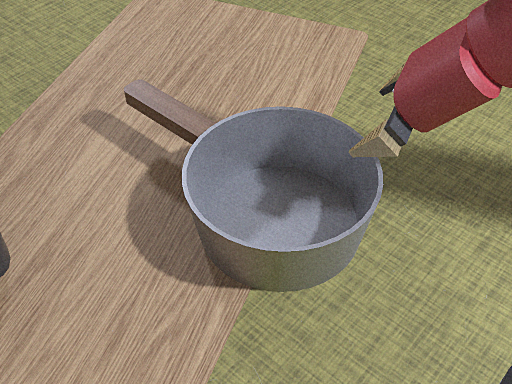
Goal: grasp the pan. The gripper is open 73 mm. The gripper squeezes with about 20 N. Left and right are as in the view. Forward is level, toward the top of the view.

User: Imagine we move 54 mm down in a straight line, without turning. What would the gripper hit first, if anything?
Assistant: The pan
